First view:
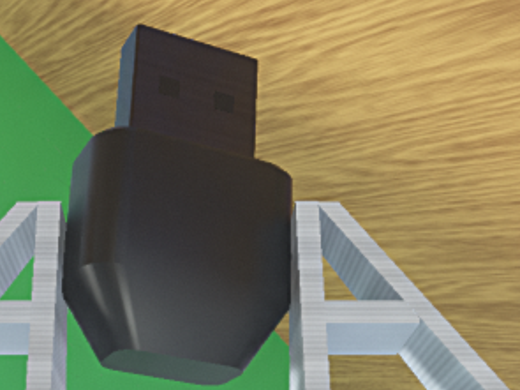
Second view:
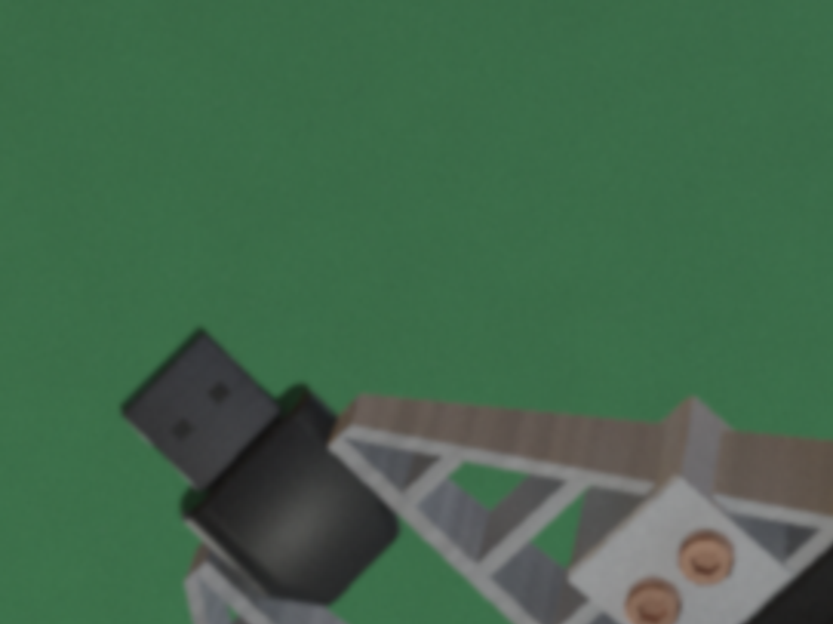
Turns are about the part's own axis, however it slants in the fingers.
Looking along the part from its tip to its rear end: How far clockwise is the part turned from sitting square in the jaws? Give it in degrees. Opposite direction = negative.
-23.1
